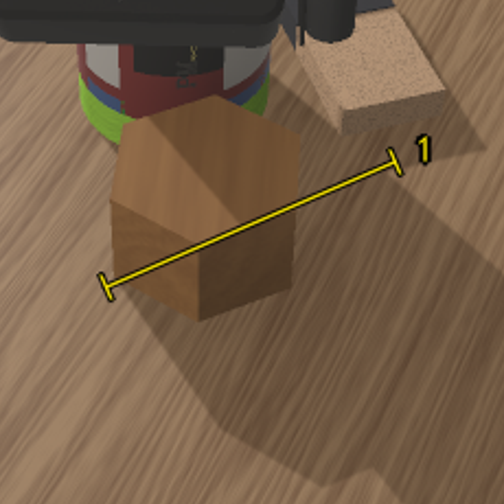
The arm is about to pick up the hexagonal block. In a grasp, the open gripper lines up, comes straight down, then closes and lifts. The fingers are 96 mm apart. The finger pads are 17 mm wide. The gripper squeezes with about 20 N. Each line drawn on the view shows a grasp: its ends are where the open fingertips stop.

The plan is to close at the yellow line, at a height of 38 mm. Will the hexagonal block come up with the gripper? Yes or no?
No
